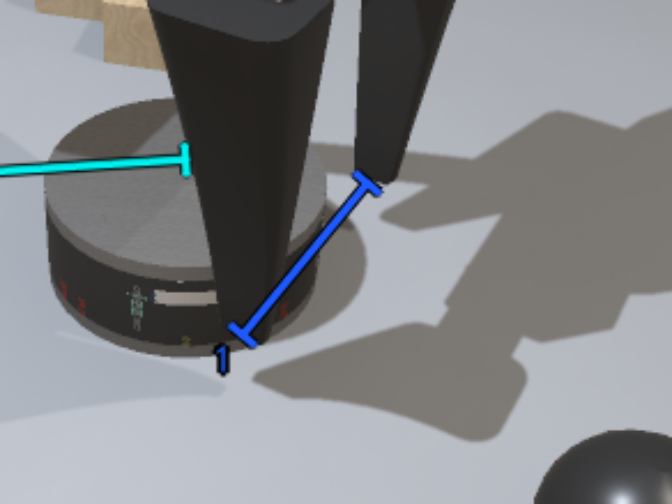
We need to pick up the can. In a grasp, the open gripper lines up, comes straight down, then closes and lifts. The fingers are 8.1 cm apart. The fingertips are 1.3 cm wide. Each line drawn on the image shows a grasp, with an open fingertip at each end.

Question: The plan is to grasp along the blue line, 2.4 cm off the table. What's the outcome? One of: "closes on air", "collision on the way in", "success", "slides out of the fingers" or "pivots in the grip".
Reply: slides out of the fingers
